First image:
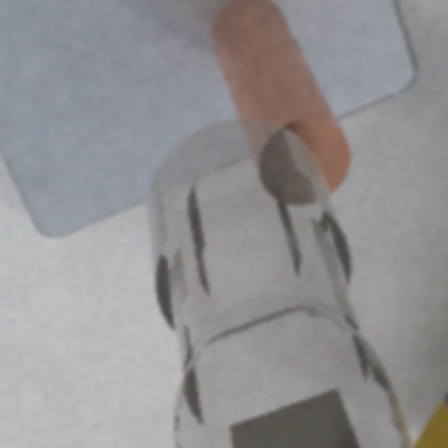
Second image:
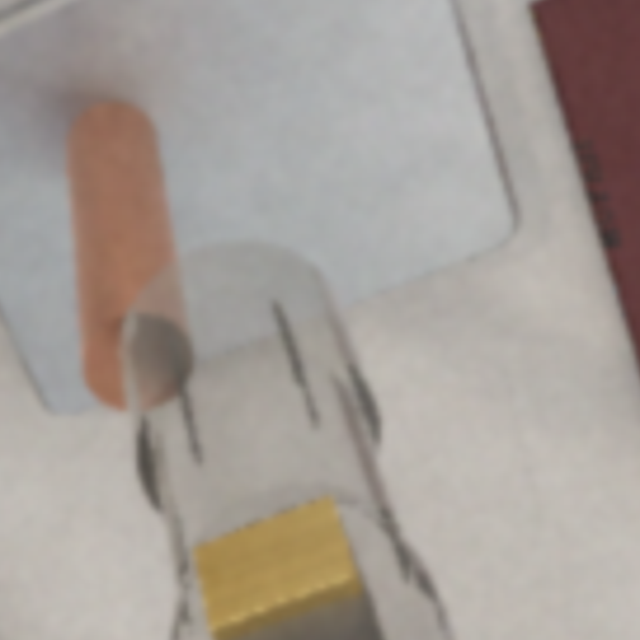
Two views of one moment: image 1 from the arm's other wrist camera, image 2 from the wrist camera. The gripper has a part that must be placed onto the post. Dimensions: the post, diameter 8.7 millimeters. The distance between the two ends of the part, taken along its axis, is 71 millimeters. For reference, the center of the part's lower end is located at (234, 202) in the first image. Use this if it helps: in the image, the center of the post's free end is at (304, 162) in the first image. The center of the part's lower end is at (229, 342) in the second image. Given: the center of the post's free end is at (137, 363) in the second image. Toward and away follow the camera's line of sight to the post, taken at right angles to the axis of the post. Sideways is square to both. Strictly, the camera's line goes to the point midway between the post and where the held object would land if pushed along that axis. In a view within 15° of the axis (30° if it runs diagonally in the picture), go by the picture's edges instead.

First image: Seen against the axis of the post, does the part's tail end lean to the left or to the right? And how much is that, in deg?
Left, 2°
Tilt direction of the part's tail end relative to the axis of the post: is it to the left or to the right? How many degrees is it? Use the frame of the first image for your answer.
Left, 2°
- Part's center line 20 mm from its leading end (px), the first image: (257, 299)
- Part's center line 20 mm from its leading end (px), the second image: (265, 477)
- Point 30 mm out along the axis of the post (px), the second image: (164, 584)
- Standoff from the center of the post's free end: 2 mm
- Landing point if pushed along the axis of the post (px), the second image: (227, 328)
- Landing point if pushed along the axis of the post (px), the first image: (231, 192)
